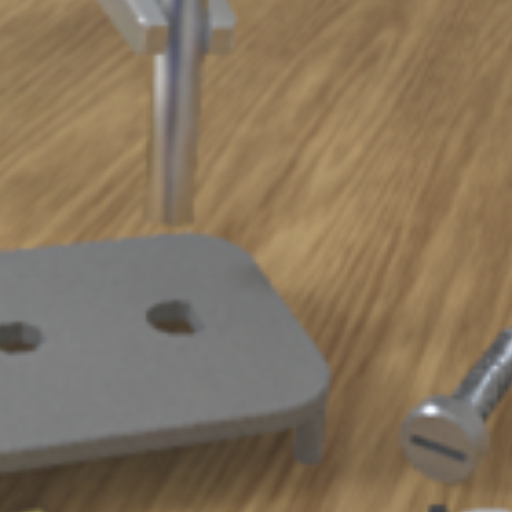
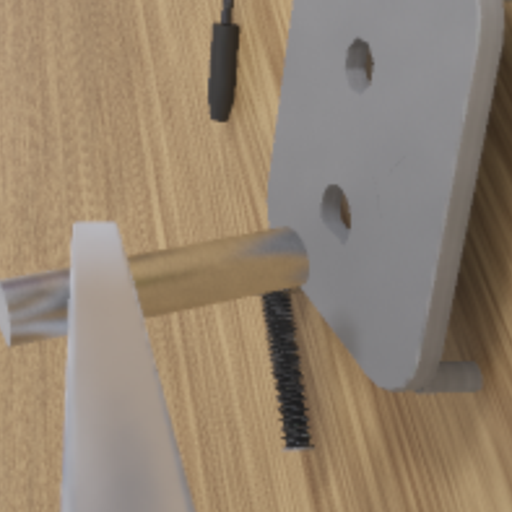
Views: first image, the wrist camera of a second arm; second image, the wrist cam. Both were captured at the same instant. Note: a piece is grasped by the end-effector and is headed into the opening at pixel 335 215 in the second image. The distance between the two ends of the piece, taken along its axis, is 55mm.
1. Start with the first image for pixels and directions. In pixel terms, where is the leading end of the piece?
(170, 218)
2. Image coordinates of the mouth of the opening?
(178, 317)
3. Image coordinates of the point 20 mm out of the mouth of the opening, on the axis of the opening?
(184, 223)
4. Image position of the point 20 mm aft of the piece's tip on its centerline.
(177, 117)
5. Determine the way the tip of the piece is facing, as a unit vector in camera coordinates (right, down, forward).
[-0.07, 0.98, 0.20]
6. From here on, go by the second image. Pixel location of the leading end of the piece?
(291, 256)
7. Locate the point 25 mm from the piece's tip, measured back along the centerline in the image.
(167, 281)
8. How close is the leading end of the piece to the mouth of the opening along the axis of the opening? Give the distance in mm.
14.4 mm
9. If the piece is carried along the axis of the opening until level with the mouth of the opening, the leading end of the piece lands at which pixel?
(365, 256)
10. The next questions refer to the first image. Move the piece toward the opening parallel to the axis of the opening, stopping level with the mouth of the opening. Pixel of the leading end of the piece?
(166, 283)
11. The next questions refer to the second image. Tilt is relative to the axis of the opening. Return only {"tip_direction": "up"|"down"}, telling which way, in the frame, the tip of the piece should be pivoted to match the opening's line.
{"tip_direction": "down"}
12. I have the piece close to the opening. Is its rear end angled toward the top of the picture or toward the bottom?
Bottom
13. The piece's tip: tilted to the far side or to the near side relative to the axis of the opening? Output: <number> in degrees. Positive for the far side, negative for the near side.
+8
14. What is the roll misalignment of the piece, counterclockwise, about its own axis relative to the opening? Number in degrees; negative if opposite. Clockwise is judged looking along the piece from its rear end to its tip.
0
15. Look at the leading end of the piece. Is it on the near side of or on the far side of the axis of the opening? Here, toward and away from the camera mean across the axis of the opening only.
Near side
